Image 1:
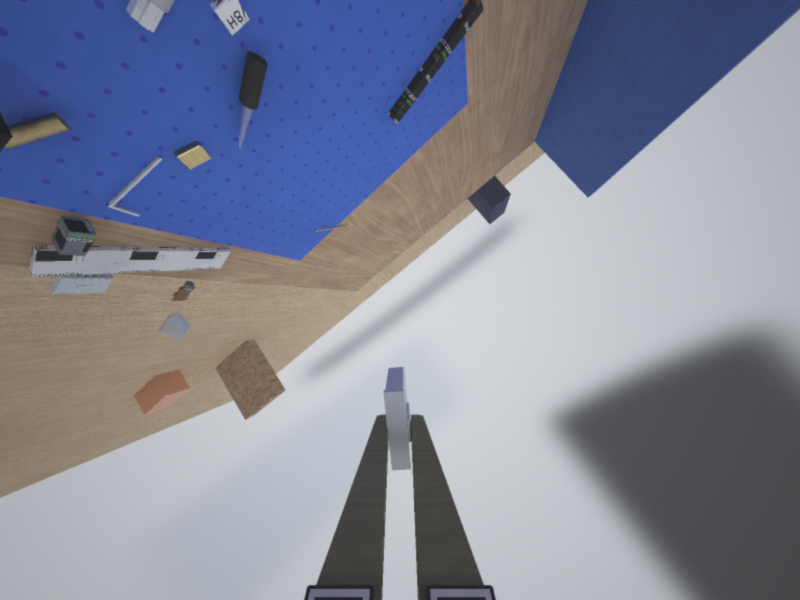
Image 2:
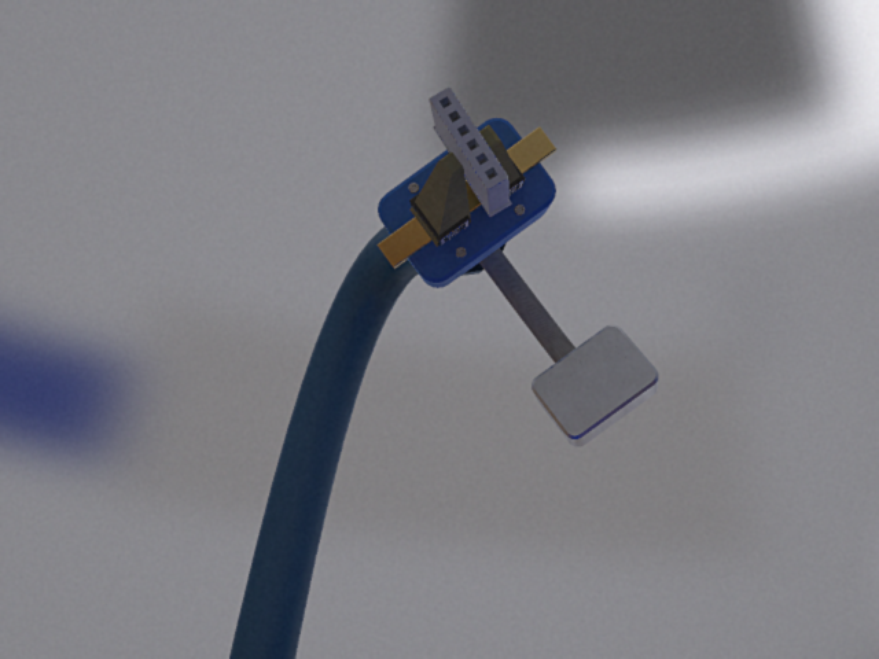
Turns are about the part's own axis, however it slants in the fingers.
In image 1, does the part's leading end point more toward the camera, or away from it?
Away
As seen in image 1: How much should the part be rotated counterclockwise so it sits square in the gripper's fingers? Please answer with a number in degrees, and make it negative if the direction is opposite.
-5.0
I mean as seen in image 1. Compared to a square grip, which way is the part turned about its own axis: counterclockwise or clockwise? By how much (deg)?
5.0° counterclockwise
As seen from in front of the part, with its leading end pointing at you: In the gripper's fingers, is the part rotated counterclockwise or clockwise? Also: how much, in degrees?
5.0° clockwise
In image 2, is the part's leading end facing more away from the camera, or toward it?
Toward
